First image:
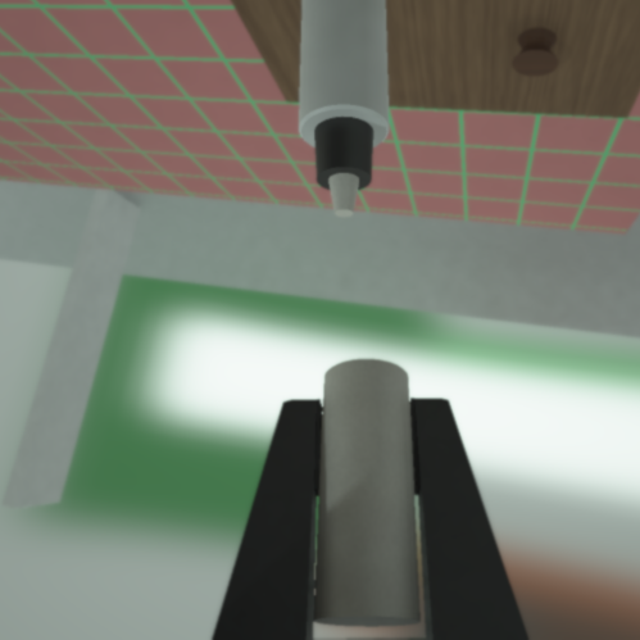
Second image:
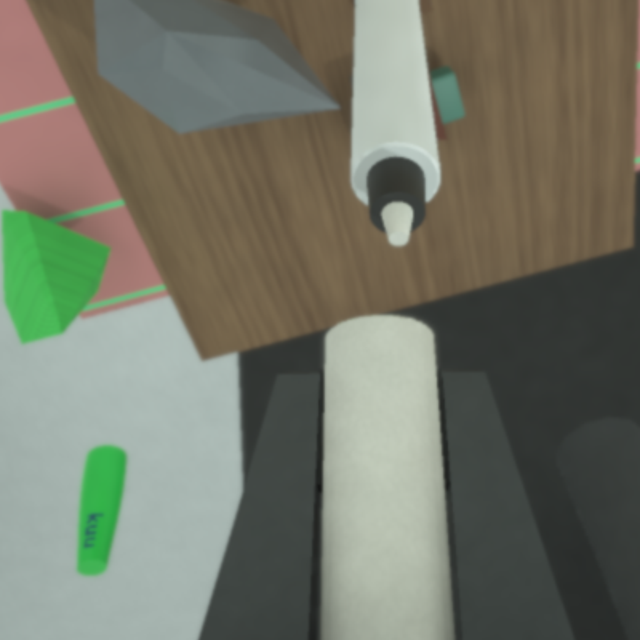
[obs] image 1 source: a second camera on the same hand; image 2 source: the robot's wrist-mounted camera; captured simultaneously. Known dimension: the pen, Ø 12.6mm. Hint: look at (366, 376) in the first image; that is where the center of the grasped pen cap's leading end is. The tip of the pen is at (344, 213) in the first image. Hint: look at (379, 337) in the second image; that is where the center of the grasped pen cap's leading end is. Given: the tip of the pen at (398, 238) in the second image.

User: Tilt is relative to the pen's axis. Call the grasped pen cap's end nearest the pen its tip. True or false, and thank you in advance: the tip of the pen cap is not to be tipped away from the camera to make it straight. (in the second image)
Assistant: False
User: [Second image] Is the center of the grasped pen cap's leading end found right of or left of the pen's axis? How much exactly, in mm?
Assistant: Left, 3.9 mm
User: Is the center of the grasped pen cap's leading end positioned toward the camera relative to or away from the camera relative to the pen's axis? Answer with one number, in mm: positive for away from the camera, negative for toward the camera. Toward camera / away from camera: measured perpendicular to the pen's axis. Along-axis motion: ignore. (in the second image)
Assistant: -8.2
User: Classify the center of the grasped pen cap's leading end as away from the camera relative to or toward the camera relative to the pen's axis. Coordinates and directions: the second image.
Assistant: Toward
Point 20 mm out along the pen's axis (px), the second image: (402, 316)
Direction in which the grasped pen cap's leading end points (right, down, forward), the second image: [-0.02, -0.82, 0.57]
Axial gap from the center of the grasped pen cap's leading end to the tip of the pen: 31.4 mm
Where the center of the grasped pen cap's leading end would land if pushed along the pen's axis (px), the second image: (377, 207)
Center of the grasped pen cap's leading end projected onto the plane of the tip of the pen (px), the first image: (364, 228)
